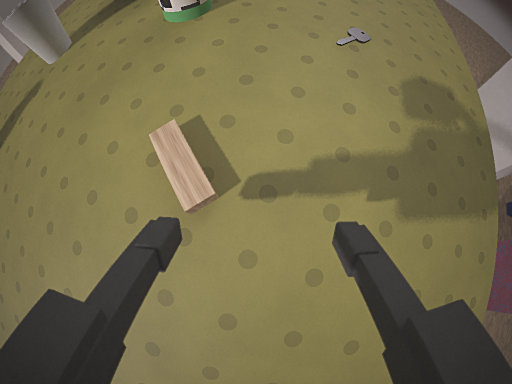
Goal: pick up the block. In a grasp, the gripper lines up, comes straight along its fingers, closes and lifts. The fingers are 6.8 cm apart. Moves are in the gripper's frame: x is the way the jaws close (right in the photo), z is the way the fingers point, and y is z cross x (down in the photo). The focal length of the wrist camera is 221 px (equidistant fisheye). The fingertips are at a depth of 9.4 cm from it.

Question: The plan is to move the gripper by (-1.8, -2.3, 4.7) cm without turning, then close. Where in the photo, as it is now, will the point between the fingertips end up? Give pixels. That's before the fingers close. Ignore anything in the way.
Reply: (229, 156)

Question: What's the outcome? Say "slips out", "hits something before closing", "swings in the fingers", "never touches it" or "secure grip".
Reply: hits something before closing

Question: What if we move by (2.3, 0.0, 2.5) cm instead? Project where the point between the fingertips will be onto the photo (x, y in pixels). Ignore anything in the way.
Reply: (299, 209)

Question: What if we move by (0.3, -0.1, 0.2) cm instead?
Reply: (263, 227)

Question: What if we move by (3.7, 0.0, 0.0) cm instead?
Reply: (339, 232)
